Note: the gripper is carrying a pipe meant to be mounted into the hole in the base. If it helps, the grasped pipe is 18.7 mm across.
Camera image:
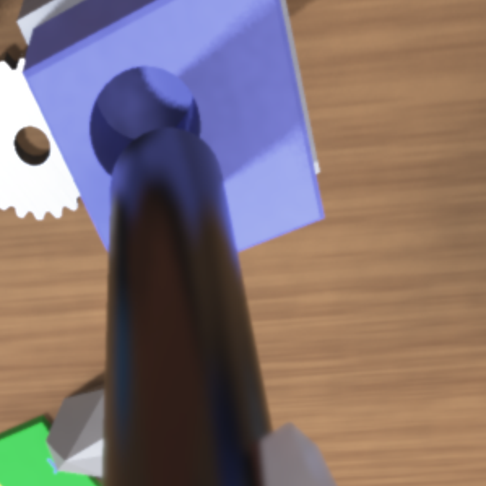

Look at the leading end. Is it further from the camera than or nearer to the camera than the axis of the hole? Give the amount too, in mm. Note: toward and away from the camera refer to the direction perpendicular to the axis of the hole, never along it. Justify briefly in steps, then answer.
Leading end at (166, 190), hole at (145, 131)
Gap along the axis ≈ 11.8 mm
Pushed straight in, it lands at (164, 158)
Its miss has a component of 28.0 px further from the camera
Scale that way ≈ 6.26 px/mm
Offset = 28.0 / 6.26 = 4.5 mm
Answer: Further, 4.5 mm

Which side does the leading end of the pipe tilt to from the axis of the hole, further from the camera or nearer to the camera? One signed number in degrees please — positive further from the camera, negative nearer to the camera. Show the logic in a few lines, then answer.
Leading end at (166, 190)
50 mm back along its center line: (182, 381)
If it were straight, that would be at (177, 388)
The difference has a component of 6.6 px nearer to the camera
At about 6.6 px/mm, that's 6.6 / 6.6 = 1.0 mm
Its rear end leans asin(1.0 / 50) = 1° that way, so its leading end points further from the camera
Answer: 1

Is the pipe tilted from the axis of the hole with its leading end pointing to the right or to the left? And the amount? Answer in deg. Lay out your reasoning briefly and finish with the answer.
Leading end at (166, 190)
50 mm back along its center line: (182, 381)
If it were straight, that would be at (177, 388)
The difference has a component of 4.9 px to the right
At about 8.27 px/mm, that's 4.9 / 8.27 = 0.6 mm
Its rear end leans asin(0.6 / 50) = 1° that way, so its leading end points to the left
Answer: Left, 1°

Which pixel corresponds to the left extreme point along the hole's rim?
(89, 135)

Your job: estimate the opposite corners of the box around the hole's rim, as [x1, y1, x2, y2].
[89, 66, 200, 189]

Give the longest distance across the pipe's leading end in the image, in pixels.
119 px

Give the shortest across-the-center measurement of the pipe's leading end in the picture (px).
111 px

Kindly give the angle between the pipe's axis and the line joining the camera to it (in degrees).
24°
